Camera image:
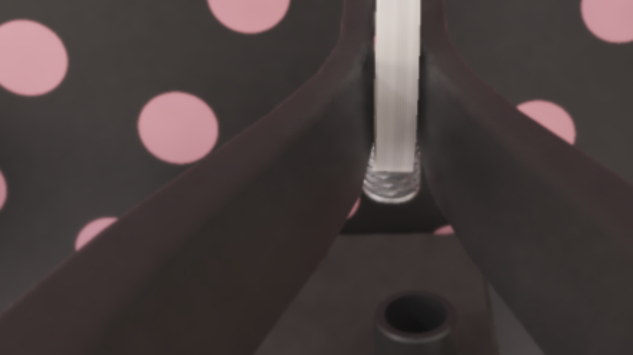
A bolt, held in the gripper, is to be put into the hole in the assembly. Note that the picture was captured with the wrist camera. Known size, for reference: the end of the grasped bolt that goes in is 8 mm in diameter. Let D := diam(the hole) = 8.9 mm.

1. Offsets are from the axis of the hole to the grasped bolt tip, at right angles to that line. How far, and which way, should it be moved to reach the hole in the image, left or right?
3.3 mm right
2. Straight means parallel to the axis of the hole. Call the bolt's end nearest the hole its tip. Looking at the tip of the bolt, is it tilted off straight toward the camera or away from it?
Away
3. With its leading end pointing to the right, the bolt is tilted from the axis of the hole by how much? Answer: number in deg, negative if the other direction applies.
-2
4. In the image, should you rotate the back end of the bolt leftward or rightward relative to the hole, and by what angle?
Leftward, 2°
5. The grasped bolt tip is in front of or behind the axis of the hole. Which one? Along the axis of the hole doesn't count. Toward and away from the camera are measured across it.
behind
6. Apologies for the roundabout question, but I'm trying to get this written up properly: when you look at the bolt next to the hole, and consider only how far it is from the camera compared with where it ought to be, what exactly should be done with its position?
Move it closer to the camera
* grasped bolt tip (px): (390,187)
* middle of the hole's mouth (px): (415,313)
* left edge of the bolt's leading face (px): (363,186)
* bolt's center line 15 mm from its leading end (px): (393,90)
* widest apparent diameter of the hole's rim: 62 px
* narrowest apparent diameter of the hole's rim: 39 px
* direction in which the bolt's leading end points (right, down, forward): [-0.03, 0.92, 0.40]
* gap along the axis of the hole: 19.6 mm
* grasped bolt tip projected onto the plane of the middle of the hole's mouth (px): (392,307)
